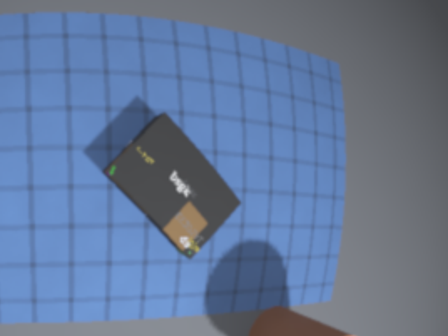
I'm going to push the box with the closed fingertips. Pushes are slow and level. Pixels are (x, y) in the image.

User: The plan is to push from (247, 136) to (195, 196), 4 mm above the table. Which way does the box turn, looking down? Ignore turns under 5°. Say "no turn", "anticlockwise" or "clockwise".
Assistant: clockwise
